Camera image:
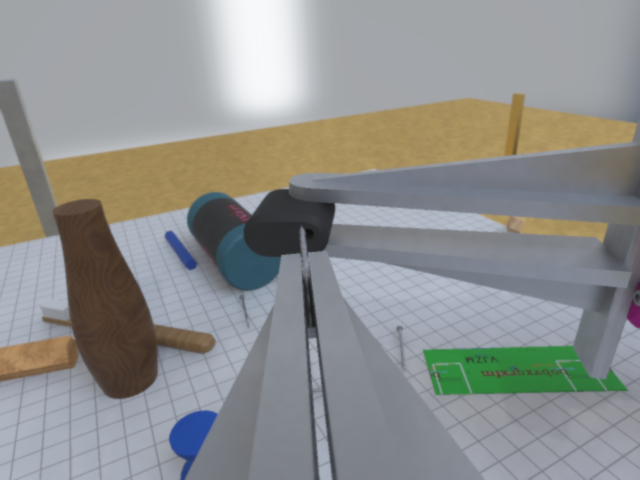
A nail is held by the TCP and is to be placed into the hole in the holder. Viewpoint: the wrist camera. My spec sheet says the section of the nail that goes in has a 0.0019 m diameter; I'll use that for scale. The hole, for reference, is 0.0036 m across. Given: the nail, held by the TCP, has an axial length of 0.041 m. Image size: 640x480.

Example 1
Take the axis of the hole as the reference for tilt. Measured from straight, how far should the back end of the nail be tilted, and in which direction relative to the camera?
12°, toward the camera

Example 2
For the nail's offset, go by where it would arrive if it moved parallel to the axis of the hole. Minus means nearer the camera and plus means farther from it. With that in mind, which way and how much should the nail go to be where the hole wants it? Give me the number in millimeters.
+2 mm

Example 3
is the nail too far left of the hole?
yes

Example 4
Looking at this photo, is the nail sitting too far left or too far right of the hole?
It's sitting too far left.

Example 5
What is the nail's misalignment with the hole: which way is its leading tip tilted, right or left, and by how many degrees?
Left, 16 degrees

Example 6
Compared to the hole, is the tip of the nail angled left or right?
Left.

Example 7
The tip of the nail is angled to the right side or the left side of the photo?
It is angled to the left side.
